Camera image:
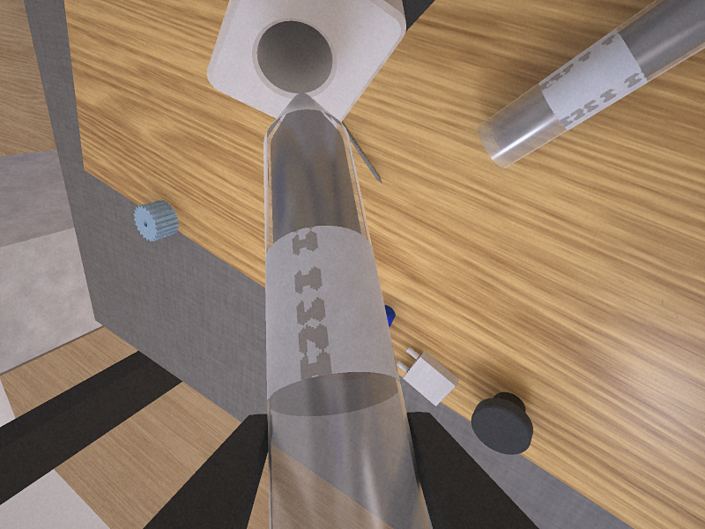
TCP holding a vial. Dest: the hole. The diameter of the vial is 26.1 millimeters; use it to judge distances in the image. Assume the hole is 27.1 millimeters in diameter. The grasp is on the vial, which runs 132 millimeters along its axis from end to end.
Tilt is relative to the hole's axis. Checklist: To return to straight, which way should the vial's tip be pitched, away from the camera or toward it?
The tip should be pitched 3° toward the camera.
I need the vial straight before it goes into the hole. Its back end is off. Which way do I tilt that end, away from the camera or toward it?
Away from the camera.
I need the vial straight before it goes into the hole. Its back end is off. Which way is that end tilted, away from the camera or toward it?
Toward the camera.
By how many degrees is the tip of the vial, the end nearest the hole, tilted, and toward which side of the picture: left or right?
6° to the left
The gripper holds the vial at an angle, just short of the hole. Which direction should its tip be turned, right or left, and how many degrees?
Right, 6 degrees
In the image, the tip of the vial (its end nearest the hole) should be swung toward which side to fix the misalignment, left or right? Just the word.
right
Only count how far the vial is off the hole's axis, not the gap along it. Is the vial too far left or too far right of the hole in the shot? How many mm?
Right, 4 mm
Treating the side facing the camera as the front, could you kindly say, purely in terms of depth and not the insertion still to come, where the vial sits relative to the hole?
Behind it
